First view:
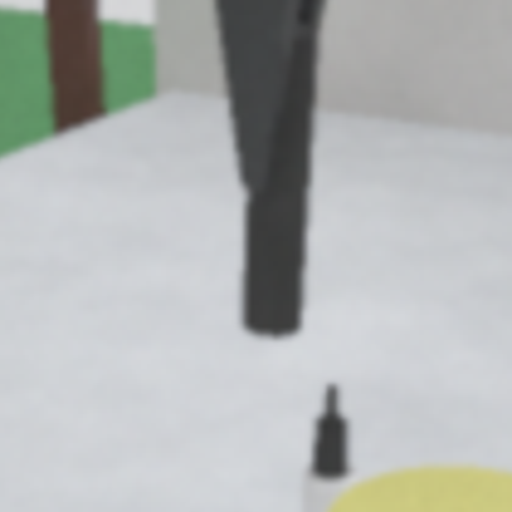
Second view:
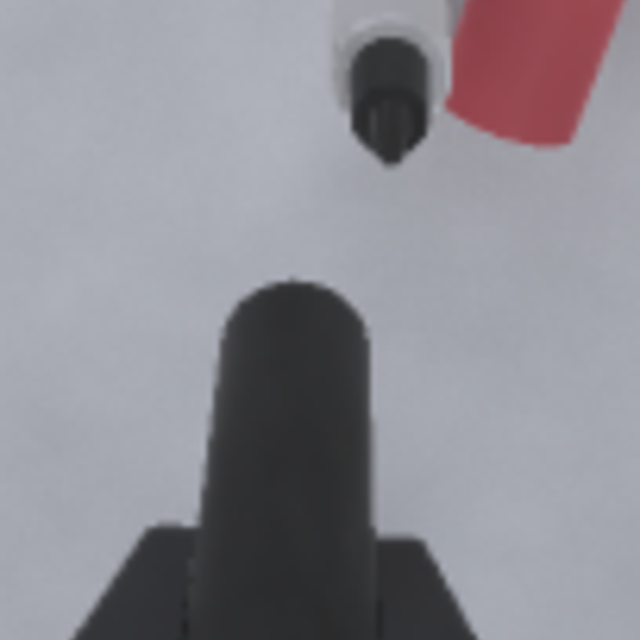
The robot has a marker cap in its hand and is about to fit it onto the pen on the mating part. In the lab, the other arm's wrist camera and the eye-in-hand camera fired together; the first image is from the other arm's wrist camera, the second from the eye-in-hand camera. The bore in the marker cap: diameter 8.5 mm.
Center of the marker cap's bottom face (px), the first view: (271, 327)
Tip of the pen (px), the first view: (332, 386)
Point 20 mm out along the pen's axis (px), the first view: (334, 278)
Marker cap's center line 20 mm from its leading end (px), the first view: (276, 219)
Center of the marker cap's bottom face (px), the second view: (295, 347)
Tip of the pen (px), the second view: (390, 154)
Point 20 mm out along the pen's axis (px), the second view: (392, 267)
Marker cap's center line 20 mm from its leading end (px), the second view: (288, 474)
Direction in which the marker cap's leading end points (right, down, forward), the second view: [0.01, -0.32, 0.95]
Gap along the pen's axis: 7 mm
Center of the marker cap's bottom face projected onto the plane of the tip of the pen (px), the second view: (298, 304)
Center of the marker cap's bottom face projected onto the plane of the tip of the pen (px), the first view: (271, 364)

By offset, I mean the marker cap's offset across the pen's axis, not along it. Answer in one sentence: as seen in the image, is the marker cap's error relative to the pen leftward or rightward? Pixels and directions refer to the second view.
Its error is leftward.

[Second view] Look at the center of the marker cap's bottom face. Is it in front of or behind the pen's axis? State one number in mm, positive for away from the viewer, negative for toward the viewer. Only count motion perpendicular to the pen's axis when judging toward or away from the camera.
13

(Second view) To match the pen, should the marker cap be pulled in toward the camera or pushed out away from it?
Pulled in

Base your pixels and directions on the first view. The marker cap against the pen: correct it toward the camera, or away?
toward the camera

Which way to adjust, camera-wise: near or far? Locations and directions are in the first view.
Near.
